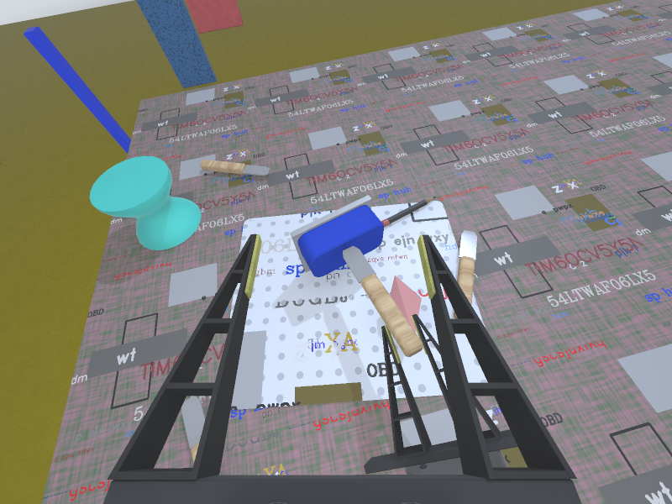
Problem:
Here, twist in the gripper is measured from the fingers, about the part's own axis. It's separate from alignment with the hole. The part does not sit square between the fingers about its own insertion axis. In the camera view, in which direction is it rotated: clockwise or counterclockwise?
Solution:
Clockwise
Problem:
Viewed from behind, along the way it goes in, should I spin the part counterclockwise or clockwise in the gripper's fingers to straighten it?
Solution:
counterclockwise
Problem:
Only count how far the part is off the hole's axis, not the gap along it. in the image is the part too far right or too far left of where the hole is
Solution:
too far right
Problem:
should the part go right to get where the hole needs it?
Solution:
no
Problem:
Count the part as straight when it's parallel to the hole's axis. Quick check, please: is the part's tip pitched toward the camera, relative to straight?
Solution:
No
